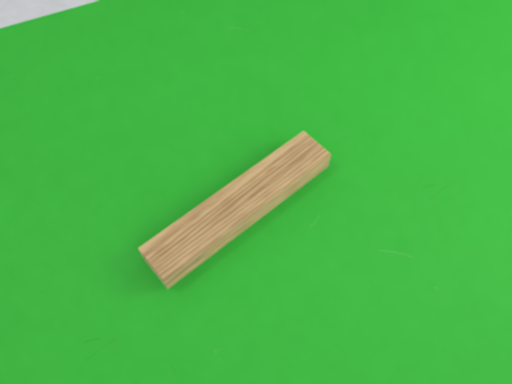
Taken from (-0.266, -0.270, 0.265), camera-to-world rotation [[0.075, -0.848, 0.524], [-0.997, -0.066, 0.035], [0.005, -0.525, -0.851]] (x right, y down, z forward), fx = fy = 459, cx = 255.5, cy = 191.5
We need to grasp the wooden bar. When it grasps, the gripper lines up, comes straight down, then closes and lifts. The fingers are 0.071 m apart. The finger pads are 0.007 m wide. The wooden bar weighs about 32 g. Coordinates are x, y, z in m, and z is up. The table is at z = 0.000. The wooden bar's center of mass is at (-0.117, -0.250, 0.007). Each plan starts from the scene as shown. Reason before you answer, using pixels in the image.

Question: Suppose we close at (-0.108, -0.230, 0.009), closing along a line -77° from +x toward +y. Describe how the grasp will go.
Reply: Open fingertips: (157, 195) and (265, 181)
Their height above the table: 0.009 m
Way in: a finger hits the wooden bar at (265, 171).
Answer: A finger hits the wooden bar on the way in.

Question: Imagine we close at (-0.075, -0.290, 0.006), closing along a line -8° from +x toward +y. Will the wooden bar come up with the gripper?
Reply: Open fingertips: (295, 199) and (310, 118)
Their height above the table: 0.006 m
Way in: clear.
The fingers overlap it by 0.008 m from their tips.
They meet a corner or a slope.
That's too steep for friction to hold.
Answer: No.

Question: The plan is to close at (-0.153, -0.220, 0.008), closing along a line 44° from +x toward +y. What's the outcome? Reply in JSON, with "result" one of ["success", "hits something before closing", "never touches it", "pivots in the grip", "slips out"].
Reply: Open fingertips: (155, 210) and (222, 293)
Their height above the table: 0.008 m
Way in: clear.
The fingers overlap it by 0.006 m from their tips.
Width at the pads: 0.026 m
Once gripped, the pads press on it head-on.
Weight: about 32 g
Center of mass: (240, 203), 0.046 m horizontally from the middle of where it's gripped
The pads can hold that.
Answer: {"result": "success"}
